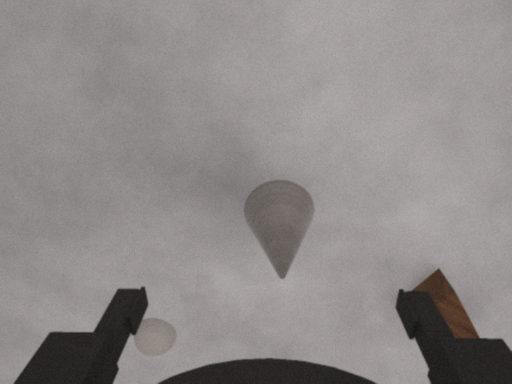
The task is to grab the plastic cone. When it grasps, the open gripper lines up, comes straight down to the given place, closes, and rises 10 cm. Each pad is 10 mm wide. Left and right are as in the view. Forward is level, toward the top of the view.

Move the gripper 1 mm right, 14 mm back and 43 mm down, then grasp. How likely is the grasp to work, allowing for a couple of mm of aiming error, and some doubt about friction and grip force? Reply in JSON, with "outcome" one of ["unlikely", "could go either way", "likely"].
{"outcome": "likely"}

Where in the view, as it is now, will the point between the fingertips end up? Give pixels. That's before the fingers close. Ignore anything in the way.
[271, 258]

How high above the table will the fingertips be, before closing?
46 mm

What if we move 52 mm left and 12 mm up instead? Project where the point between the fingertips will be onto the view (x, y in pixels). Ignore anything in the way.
[128, 315]

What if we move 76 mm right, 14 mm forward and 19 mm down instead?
[450, 243]

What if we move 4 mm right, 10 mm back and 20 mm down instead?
[278, 283]

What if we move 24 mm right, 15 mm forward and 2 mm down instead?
[333, 265]
